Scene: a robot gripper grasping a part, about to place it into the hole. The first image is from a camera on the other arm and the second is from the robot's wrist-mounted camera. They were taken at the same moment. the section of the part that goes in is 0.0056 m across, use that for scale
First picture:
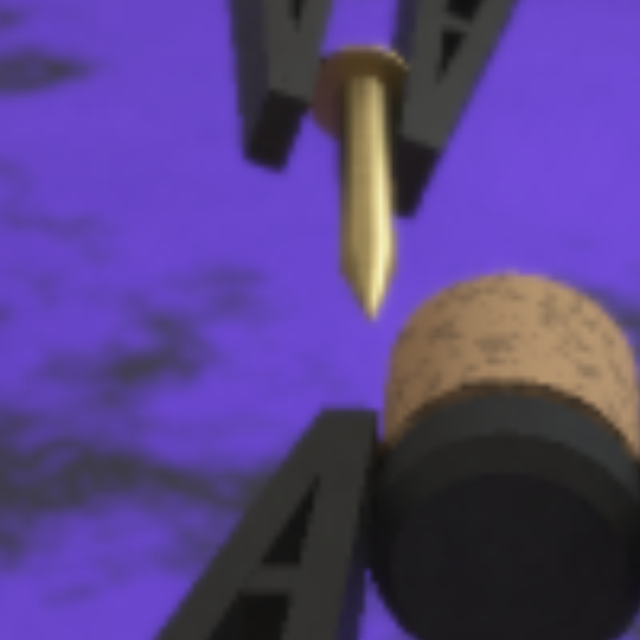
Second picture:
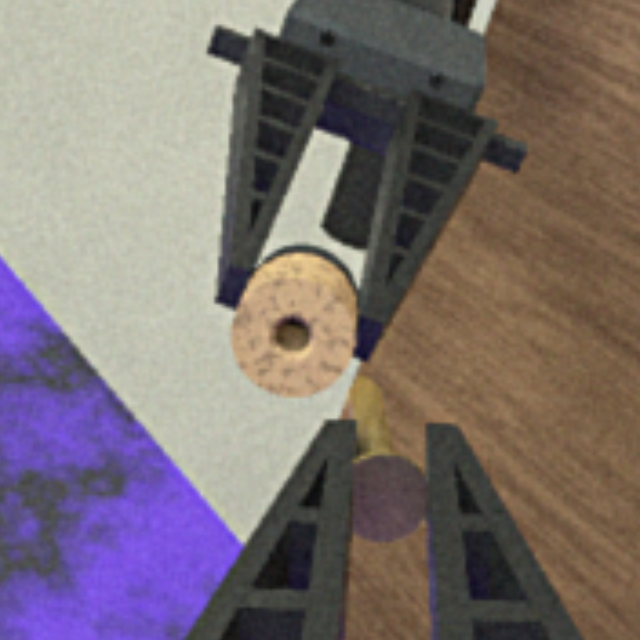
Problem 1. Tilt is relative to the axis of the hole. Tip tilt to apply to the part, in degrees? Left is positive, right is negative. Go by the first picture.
+6°
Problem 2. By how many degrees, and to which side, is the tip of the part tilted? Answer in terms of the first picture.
6° to the right
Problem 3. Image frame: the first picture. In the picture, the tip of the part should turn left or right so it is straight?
left
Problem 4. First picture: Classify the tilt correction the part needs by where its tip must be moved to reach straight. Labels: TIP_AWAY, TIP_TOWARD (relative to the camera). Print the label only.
TIP_TOWARD
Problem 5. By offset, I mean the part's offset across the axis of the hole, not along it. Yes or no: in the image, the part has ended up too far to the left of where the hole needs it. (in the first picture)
Yes
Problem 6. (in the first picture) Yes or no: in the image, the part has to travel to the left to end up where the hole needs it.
No
